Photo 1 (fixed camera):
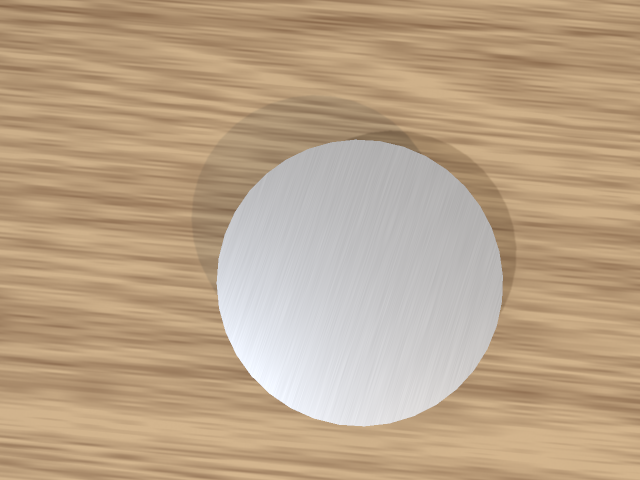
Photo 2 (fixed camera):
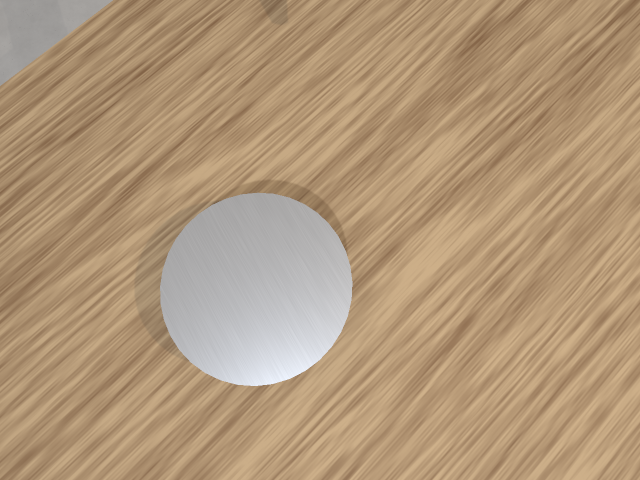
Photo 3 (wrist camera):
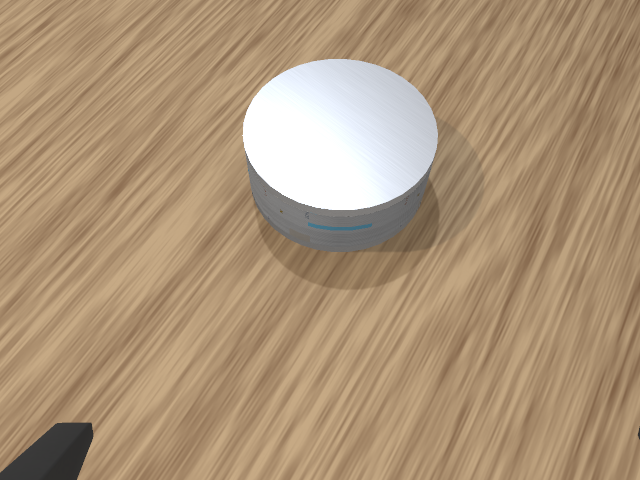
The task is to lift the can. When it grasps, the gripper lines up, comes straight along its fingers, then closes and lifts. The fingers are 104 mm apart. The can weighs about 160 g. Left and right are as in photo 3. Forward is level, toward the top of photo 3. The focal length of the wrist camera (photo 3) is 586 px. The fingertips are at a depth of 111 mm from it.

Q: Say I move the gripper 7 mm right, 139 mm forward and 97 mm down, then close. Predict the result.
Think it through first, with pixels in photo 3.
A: Open fingertips: (239, 159) and (469, 159)
Their height above the table: 21 mm
Way in: clear.
The fingers overlap it by 24 mm from their tips.
Width at the pads: 84 mm
Once gripped, the pads press on it about 10° from head-on.
Weight: about 160 g
Center of mass: (338, 153)
The pads can hold that.
Answer: It's held firmly, and lifts cleanly.
